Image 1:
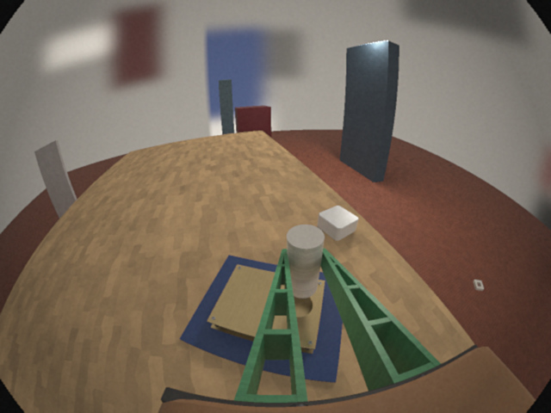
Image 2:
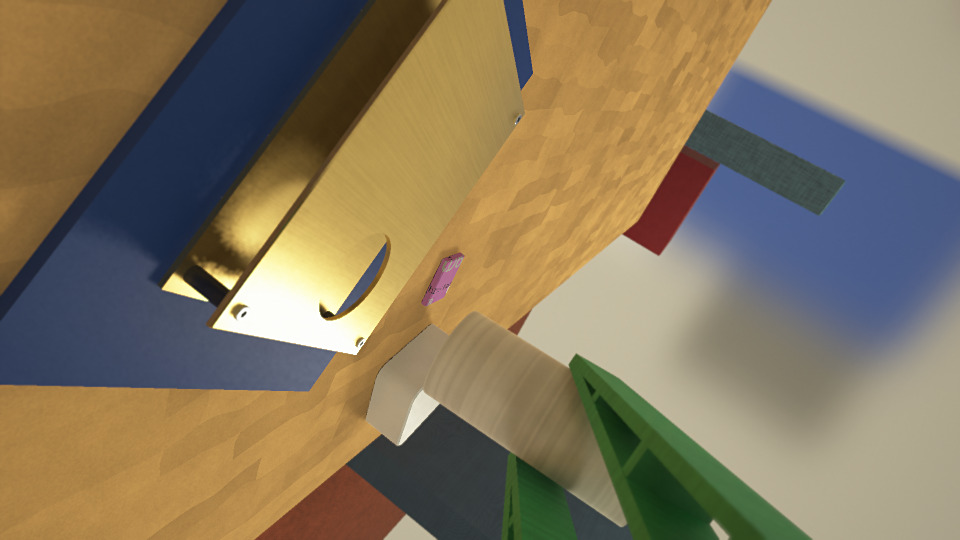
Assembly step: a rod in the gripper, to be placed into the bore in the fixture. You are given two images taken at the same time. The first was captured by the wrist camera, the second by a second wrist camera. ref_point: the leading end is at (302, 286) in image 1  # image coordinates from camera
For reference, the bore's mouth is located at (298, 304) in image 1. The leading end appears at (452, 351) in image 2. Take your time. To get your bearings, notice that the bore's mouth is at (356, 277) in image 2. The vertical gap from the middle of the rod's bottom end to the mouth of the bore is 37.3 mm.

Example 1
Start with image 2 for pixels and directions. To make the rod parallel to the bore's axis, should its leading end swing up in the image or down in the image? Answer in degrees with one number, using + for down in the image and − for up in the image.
-2
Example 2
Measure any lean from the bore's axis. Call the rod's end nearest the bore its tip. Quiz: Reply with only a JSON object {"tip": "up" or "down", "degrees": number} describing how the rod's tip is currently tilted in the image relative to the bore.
{"tip": "down", "degrees": 2}
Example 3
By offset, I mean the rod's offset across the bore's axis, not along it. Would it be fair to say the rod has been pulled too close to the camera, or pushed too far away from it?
pulled
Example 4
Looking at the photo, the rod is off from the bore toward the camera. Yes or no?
Yes
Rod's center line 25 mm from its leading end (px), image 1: (303, 268)
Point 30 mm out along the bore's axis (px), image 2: (435, 333)
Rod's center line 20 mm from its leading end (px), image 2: (512, 391)
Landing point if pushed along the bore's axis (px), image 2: (351, 280)
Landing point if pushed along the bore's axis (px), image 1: (299, 306)
